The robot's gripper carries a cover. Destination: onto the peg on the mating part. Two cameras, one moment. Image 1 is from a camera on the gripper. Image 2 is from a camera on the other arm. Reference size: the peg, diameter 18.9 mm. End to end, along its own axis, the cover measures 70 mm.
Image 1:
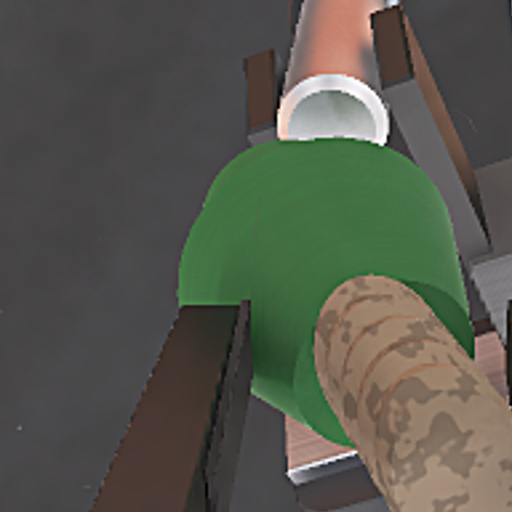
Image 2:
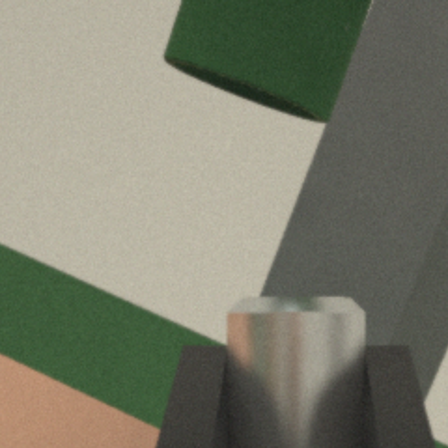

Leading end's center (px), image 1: (279, 212)
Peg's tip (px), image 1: (331, 130)
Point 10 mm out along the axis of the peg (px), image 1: (329, 155)
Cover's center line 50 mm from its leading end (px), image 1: (396, 381)
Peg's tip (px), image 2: (295, 297)
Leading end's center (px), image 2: (246, 92)
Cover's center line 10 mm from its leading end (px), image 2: (271, 18)
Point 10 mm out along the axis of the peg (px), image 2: (295, 223)
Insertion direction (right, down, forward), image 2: [0.00, 0.99, 0.11]
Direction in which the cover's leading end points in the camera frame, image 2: [-0.34, 0.92, 0.19]
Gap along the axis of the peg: 27 mm
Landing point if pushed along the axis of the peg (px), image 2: (247, 297)
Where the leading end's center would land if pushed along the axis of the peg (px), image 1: (293, 138)
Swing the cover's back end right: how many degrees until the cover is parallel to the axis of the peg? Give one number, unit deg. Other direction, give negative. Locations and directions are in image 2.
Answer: -20
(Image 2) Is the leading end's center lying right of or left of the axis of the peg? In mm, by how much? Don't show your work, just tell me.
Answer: Left, 7 mm
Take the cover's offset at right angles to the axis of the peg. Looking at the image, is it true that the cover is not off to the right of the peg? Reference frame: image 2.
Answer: Yes
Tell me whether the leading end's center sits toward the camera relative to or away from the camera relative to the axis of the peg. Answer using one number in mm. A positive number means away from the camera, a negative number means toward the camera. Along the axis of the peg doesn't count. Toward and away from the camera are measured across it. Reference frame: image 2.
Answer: 1
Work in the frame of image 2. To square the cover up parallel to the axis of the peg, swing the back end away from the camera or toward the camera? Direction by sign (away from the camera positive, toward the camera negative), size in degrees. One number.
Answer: 6
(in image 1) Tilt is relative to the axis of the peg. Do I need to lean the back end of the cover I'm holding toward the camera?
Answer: No.
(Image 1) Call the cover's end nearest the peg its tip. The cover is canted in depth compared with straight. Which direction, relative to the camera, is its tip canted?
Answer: Away from the camera
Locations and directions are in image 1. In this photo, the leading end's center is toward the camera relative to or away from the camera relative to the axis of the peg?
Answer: Away
